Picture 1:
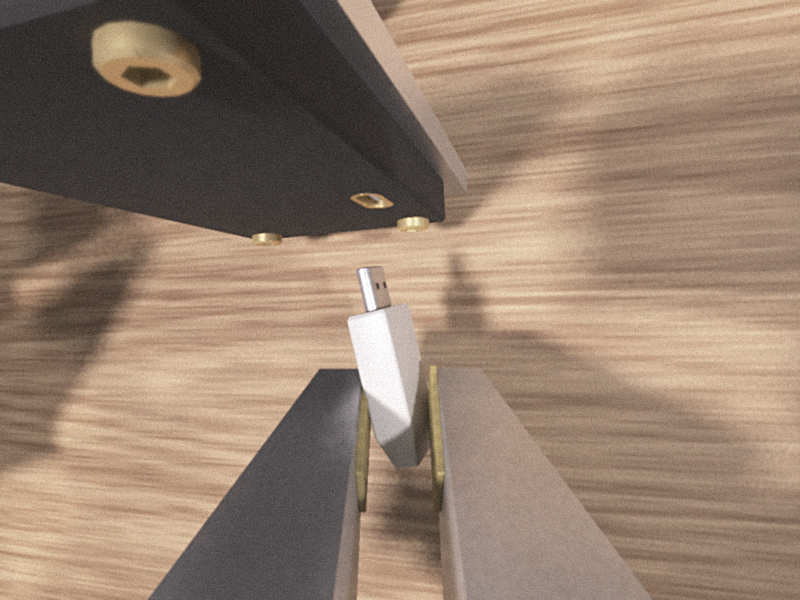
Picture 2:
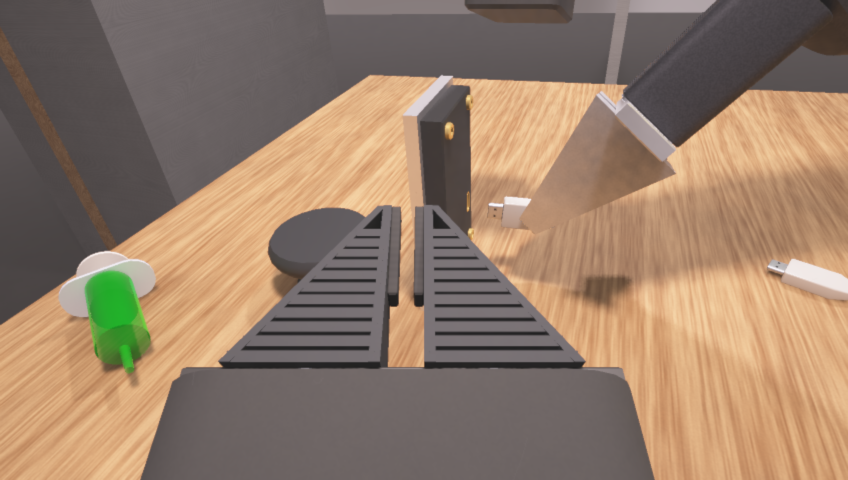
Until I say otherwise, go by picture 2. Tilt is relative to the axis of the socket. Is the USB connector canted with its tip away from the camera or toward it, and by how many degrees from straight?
Tip toward the camera, 10.1°
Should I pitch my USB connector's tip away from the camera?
Yes.
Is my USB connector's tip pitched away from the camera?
No.
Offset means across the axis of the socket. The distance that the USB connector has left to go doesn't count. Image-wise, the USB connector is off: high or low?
Low
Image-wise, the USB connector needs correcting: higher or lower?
Higher
